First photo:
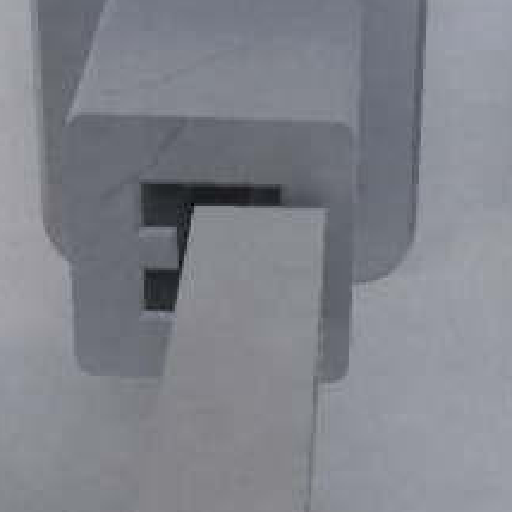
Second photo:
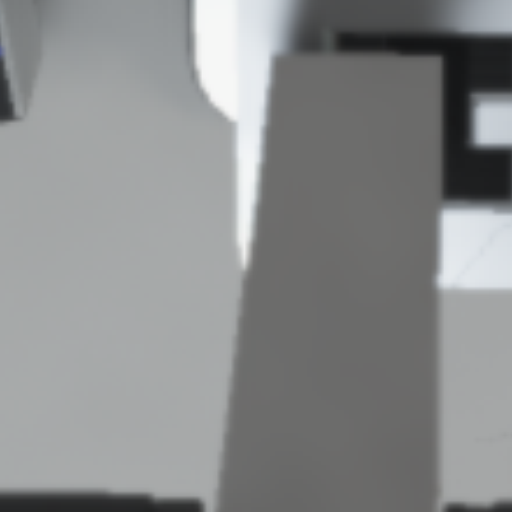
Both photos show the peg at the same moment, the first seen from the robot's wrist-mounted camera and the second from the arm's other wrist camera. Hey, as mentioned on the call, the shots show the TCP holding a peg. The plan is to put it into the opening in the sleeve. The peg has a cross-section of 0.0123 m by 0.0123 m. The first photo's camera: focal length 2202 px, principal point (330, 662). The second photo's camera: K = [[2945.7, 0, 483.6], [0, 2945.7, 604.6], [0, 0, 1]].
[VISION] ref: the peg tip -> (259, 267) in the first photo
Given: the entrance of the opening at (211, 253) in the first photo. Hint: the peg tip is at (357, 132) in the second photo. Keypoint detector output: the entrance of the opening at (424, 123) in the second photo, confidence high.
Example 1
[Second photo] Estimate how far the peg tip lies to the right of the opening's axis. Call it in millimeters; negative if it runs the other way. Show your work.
Leading end at (357, 132), opening at (424, 123)
Gap along the axis ≈ 2.2 mm
Pushed straight in, it lands at (358, 118)
Its miss has a component of 66.3 px to the left
Scale that way ≈ 13.64 px/mm
Offset = 66.3 / 13.64 = 4.9 mm
So: -4.9
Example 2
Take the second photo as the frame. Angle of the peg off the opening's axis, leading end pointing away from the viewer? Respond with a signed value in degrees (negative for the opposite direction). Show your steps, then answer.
If it were straight, the peg would be seen about 27° from end-on
It's seen about 27° from end-on
Its tail end leans 27 - 27 = 0°
So: 0
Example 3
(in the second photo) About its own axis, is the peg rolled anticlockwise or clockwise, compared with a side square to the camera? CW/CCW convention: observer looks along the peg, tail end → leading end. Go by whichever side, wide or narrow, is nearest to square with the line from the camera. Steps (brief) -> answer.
Across its leading end, its midline runs from (272, 131) to (442, 133)
Square to the camera, that would run from (272, 126) to (442, 138)
So it's rolled about 4° anticlockwise
So: Anticlockwise
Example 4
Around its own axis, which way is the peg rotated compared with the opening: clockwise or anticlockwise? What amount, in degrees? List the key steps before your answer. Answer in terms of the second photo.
Across its leading end, its midline runs from (272, 131) to (442, 133)
Matched to the opening, that would run from (272, 130) to (442, 133)
So it's rolled about 0°
So: 0°
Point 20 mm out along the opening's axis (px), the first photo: (195, 348)
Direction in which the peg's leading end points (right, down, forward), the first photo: [0.03, -0.58, 0.82]
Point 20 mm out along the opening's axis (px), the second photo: (421, 255)
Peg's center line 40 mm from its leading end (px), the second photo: (339, 425)
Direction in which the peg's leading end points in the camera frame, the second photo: [-0.01, -0.58, 0.81]
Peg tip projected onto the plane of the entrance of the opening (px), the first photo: (261, 257)
